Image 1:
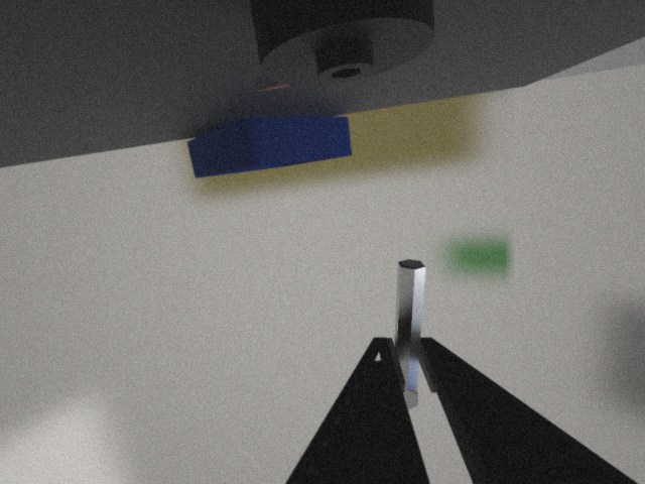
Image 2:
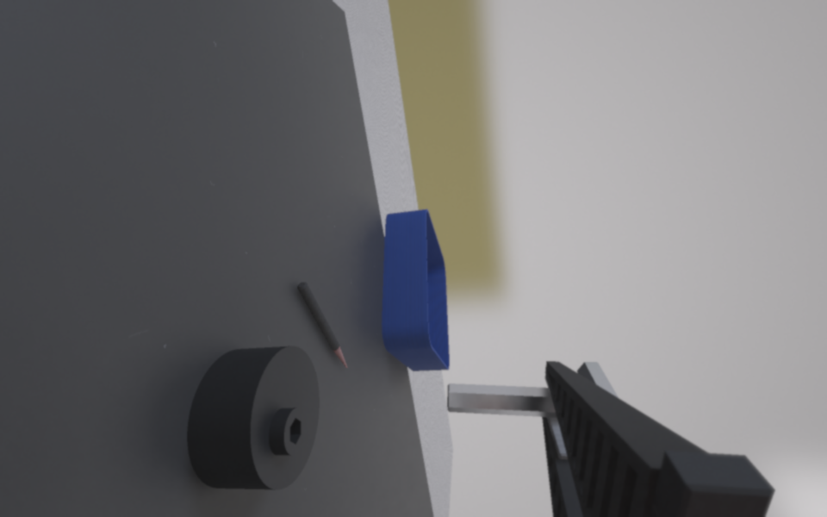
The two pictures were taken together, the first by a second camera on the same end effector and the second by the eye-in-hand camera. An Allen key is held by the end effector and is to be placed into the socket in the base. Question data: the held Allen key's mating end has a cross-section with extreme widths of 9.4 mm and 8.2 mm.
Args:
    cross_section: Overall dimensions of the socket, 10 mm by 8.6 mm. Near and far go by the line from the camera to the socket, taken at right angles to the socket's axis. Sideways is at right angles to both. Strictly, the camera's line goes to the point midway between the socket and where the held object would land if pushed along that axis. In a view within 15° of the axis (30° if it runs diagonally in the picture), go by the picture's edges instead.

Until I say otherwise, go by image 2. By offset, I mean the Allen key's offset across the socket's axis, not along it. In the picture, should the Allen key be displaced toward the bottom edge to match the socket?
Yes
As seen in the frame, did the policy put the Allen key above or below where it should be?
Above
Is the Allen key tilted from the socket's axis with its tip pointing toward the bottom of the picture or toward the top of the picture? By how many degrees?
Up, 3.7°
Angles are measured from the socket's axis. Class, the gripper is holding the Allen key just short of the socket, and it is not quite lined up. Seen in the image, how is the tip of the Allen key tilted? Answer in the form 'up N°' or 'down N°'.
up 3.7°
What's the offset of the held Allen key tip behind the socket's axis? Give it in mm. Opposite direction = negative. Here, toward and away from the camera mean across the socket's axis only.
-11
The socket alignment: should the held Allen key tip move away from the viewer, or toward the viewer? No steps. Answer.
Away
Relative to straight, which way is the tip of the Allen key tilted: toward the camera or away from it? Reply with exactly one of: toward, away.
toward
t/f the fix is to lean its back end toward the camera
true
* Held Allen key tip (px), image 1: [411, 263]
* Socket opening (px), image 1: [346, 73]
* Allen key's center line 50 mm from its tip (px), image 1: [404, 385]
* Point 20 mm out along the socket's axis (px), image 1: [353, 142]
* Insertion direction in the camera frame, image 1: [-0.14, -0.96, -0.24]
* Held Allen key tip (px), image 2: [447, 397]
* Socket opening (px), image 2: [295, 431]
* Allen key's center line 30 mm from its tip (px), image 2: [537, 401]
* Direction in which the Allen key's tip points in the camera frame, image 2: [-0.99, 0.00, 0.12]
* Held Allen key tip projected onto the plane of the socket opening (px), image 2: [284, 401]
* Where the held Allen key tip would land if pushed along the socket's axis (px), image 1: [396, 63]
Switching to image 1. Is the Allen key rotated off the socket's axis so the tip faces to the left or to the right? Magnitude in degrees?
Right, 6.7°
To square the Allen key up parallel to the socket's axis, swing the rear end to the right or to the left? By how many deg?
Right, 6.7°
